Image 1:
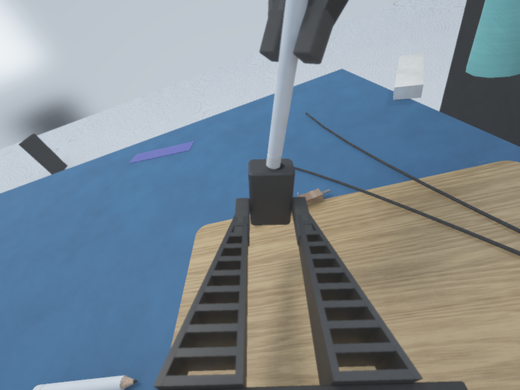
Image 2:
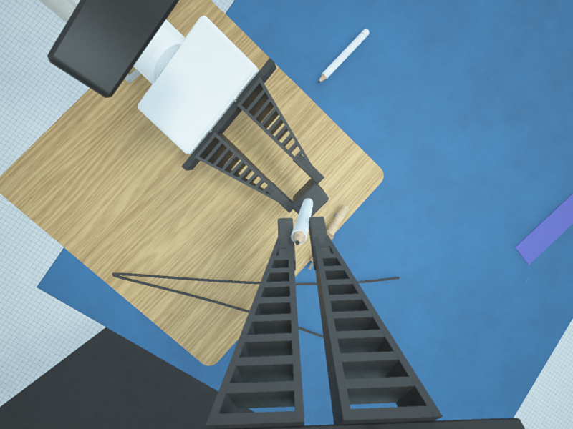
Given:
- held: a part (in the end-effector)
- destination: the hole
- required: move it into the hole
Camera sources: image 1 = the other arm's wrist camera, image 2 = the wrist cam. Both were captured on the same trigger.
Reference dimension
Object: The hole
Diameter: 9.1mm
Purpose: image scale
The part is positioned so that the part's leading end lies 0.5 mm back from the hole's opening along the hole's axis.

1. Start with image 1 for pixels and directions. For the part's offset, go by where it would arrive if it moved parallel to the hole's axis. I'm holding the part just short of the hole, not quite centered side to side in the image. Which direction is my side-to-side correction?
Rightward.
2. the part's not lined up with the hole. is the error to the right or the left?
to the left
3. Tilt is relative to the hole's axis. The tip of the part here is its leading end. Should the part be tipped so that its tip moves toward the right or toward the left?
Its tip should move toward the right.
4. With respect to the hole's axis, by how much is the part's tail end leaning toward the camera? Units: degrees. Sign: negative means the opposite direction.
+3
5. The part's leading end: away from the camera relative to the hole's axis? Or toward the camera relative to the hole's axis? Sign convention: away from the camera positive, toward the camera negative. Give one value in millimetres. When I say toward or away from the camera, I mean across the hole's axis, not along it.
-2.0
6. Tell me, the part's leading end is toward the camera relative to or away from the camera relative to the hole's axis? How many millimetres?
Toward, 2.0 mm
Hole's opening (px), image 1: [277, 165]
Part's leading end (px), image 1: [273, 166]
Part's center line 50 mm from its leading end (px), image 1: [286, 75]
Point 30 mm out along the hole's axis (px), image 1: [279, 115]
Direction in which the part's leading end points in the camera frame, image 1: [-0.08, 0.75, 0.66]
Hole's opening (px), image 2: [307, 206]
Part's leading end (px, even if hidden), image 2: [308, 202]
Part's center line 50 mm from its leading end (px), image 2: [303, 221]
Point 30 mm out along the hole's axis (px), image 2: [309, 216]
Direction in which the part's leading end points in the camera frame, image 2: [0.15, -0.27, 0.95]
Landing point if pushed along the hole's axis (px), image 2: [308, 202]
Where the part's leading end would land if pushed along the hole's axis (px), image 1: [272, 166]
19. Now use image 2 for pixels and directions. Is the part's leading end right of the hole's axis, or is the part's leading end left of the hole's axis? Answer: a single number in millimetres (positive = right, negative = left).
+0.7
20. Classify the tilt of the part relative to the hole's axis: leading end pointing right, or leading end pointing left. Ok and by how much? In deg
Right, 6 degrees
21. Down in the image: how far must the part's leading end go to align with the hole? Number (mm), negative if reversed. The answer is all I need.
+3.2
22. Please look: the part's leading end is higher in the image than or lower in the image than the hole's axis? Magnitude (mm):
Higher, 3.2 mm
